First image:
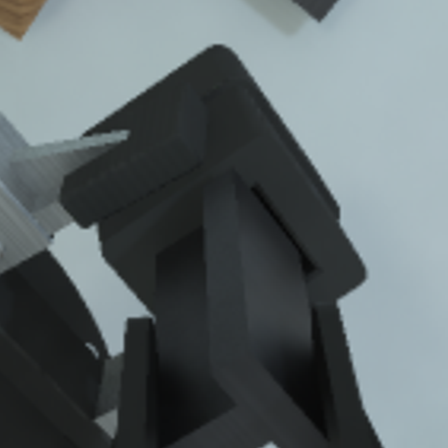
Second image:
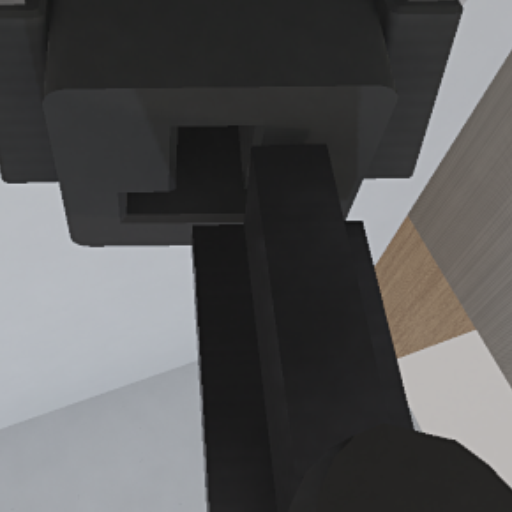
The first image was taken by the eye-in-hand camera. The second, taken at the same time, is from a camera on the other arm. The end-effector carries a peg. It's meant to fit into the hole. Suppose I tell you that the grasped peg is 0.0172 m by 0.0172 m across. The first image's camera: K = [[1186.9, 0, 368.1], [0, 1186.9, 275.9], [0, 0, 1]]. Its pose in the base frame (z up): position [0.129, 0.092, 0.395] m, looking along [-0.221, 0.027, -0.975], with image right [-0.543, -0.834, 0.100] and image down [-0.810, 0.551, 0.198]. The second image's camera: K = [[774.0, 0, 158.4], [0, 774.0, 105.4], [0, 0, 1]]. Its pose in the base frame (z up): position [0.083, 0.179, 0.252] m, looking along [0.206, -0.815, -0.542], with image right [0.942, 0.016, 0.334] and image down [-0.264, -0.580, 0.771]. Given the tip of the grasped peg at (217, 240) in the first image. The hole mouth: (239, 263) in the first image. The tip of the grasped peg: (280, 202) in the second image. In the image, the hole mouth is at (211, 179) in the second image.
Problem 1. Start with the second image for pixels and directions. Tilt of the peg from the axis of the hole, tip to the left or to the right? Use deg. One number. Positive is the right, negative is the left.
-1.4
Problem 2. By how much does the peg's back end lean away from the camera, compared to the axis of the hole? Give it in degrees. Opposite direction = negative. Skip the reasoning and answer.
-8.5
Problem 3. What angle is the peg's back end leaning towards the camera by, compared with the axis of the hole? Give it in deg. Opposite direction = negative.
8.5
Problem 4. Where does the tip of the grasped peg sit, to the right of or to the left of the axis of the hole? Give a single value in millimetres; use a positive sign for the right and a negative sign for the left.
6.5
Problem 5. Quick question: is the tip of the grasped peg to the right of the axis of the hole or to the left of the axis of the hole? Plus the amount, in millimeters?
Right, 6.5 mm
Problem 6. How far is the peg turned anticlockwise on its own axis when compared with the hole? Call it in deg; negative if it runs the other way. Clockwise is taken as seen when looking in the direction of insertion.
1.3
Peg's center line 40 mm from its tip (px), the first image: (228, 409)
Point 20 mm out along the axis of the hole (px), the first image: (265, 327)
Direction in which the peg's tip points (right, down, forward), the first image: [-0.14, -0.52, 0.84]
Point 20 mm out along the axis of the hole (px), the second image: (224, 384)
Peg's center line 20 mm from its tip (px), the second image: (312, 404)
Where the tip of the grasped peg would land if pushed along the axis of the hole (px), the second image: (277, 177)
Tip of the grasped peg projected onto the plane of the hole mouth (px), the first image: (214, 232)
